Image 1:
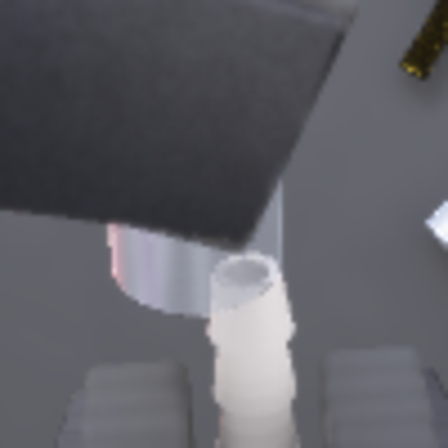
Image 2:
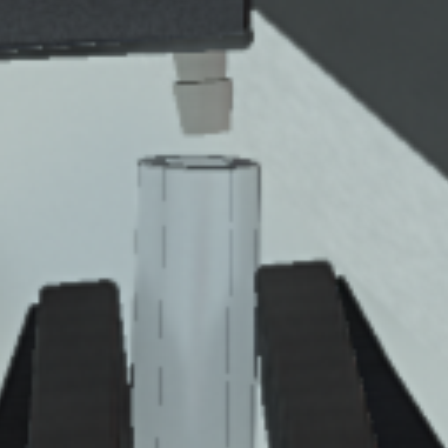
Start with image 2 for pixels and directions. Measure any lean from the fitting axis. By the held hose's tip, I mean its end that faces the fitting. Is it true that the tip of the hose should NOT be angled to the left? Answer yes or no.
no
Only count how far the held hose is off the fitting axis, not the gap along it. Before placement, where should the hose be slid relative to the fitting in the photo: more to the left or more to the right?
It should be slid more to the right.
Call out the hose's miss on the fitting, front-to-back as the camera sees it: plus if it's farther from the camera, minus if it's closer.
-4 mm
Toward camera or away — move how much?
4 mm away from the camera.
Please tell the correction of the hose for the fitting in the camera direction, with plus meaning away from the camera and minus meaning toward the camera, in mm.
+4 mm
